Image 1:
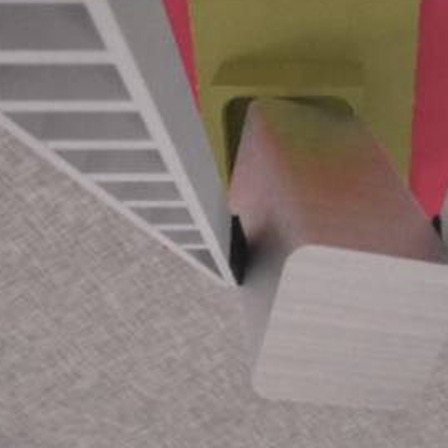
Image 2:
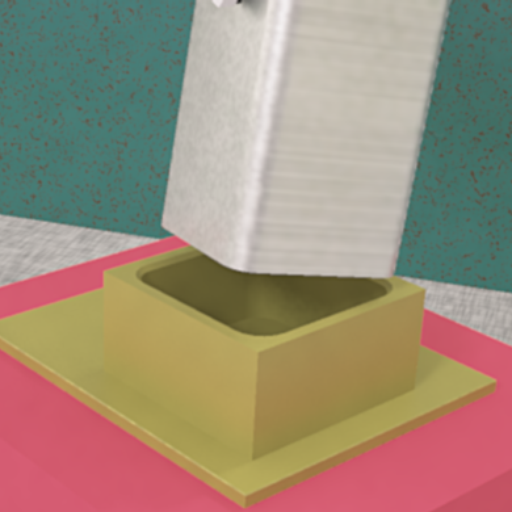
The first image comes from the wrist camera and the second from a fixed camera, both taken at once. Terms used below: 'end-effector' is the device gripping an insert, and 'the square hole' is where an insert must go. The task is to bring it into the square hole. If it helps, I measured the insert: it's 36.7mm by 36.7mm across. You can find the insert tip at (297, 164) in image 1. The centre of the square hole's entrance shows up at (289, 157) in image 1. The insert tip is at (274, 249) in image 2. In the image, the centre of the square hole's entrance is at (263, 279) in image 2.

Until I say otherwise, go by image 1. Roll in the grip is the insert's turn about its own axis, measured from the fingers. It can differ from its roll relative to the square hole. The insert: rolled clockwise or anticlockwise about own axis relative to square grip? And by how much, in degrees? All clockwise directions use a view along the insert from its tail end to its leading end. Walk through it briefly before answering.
Across its leading end, its midline runs from (237, 152) to (354, 175)
Square in the fingers, that would run from (236, 168) to (357, 159)
So it's rolled about 16° clockwise
Final answer: Clockwise, 16 degrees

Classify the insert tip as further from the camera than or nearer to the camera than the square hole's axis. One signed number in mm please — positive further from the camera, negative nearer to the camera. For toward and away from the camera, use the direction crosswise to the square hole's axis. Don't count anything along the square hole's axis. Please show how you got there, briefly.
Image 1: leading end at (297, 164), square hole at (289, 157)
Image 2: leading end at (274, 249), square hole at (263, 279)
Let g be the gap along the axis, d the offset away from image 1's camera, and s the offset to the right in image 1
s ≈ 2.9 mm
In image 1 it looks 1.6 mm out along the axis: 0.43 g + 0.9 d - 0.01 s = 1.6
In image 2 it looks 6.2 mm out along the axis: 0.92 g - 0.33 d + 0.22 s = 6.2
Solving: g = 5.7 mm, d = -0.9 mm
Final answer: -0.9

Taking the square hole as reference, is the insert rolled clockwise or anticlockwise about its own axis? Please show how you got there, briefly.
Across its leading end, its midline runs from (237, 152) to (354, 175)
Matched to the square hole, that would run from (236, 168) to (357, 159)
So it's rolled about 16° clockwise
Final answer: Clockwise

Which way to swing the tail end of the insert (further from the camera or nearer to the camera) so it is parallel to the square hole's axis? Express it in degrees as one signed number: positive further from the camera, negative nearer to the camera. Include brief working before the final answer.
Leading end at (297, 164)
50 mm back along its center line: (326, 244)
If it were straight, that would be at (283, 254)
The difference has a component of 13.7 px nearer to the camera
At about 3.47 px/mm, that's 13.7 / 3.47 = 3.9 mm
Its tail end leans asin(3.9 / 50) = 4° that way, so its leading end points further from the camera
Final answer: 4

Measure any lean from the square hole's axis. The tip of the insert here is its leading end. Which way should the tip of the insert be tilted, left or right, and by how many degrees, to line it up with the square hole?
Right, 11 degrees

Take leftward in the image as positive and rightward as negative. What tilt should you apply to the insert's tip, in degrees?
-11°

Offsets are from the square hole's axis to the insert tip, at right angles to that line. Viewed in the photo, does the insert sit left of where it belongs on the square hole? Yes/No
No

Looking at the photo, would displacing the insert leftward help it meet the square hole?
Yes
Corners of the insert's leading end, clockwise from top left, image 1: (251, 92), (372, 119), (338, 226), (225, 207)
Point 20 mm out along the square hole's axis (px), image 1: (283, 187)
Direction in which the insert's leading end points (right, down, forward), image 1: [-0.18, -0.51, 0.84]
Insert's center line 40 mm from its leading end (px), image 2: (311, 44)
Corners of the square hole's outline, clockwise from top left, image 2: (129, 272), (267, 230), (399, 287), (259, 339)
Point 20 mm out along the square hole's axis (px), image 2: (268, 183)
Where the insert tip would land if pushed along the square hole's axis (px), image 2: (273, 275)
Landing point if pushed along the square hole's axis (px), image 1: (299, 156)
